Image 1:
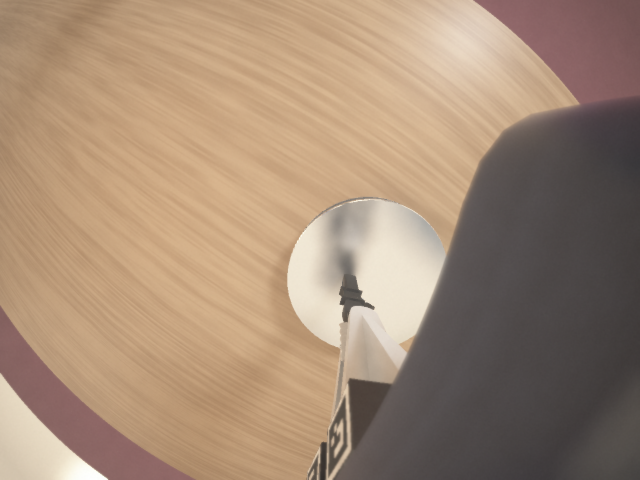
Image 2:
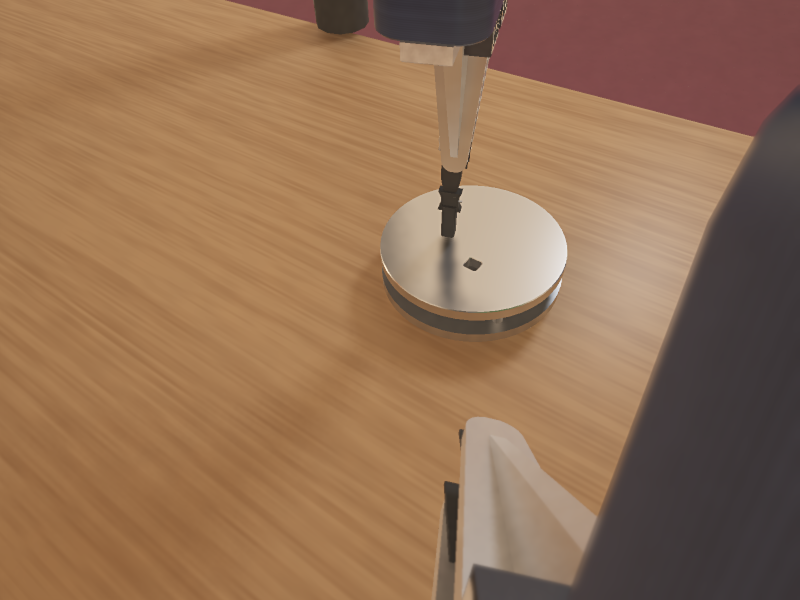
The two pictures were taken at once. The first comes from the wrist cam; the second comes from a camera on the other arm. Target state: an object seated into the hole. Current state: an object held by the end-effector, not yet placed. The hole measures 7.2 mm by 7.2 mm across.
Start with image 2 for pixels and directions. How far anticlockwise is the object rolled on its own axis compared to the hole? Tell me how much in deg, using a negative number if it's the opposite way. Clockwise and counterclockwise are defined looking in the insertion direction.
21.6
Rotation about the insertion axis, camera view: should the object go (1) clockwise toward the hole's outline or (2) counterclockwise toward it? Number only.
1
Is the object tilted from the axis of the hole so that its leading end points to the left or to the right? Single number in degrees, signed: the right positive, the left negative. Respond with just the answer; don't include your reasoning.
-1.1
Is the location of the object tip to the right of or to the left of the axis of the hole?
left
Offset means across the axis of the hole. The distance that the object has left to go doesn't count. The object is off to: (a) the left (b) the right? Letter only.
a
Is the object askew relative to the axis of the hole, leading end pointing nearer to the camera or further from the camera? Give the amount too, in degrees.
1.0 deg further
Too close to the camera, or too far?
Too far.
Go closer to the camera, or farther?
Closer.
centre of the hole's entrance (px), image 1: (367, 309)
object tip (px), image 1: (348, 280)
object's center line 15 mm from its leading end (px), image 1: (350, 291)
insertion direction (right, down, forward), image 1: [0.06, -0.23, 0.97]
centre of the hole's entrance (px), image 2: (472, 264)
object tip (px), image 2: (448, 232)
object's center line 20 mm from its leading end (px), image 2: (450, 201)
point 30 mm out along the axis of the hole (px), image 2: (476, 215)
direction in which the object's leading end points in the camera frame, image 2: [0.03, 0.65, 0.76]
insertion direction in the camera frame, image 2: [0.04, 0.66, 0.75]
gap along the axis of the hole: 3.0 mm
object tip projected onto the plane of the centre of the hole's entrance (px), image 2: (448, 237)
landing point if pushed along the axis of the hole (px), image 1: (348, 278)
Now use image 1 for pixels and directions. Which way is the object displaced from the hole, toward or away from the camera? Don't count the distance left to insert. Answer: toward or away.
toward
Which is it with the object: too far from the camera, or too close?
Too close to the camera, 21.2 mm.
